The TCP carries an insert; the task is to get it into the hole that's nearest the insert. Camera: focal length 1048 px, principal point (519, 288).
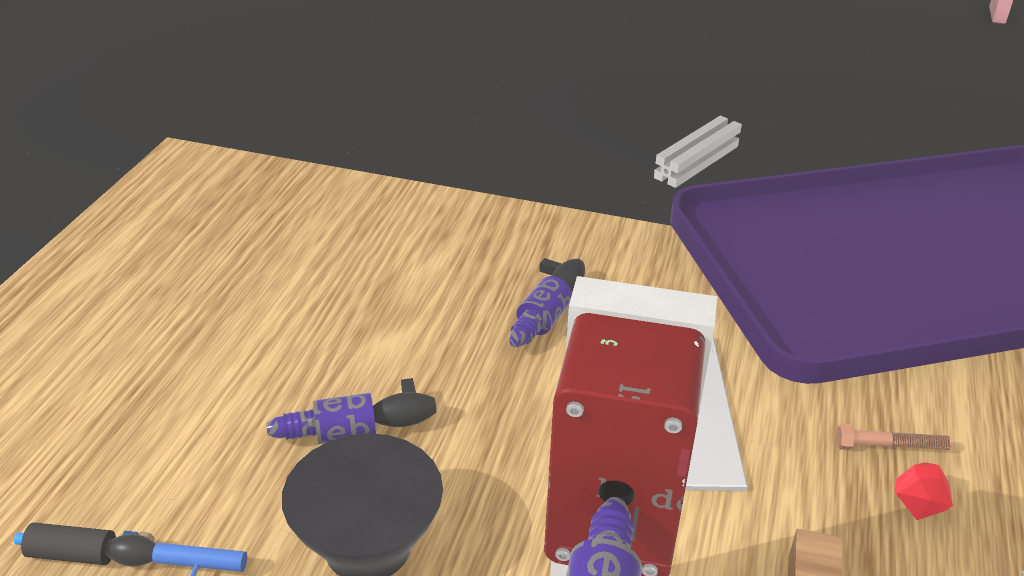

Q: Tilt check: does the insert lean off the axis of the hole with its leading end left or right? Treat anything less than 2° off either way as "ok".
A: ok
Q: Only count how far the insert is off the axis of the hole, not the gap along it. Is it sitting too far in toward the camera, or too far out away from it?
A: Too far out away from it
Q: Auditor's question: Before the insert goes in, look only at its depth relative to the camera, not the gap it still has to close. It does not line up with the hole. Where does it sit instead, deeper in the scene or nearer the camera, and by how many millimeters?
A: Deeper in the scene, 4 mm
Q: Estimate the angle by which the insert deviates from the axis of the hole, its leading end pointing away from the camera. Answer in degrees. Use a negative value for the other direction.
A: 0.0
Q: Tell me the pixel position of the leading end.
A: (616, 503)
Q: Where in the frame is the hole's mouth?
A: (616, 493)
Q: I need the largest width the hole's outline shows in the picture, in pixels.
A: 37 px
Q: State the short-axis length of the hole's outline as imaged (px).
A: 25 px
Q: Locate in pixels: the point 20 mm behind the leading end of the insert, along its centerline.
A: (605, 565)
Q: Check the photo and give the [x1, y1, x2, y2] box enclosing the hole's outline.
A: [598, 480, 635, 506]
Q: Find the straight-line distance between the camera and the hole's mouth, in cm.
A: 27.4 cm
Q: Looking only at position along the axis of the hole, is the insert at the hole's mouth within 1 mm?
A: yes
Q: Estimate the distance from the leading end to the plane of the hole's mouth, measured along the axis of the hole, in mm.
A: 0 mm
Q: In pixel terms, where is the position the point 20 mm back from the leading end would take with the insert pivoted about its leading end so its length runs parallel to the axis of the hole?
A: (605, 565)
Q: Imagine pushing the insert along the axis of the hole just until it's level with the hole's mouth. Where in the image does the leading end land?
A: (616, 503)
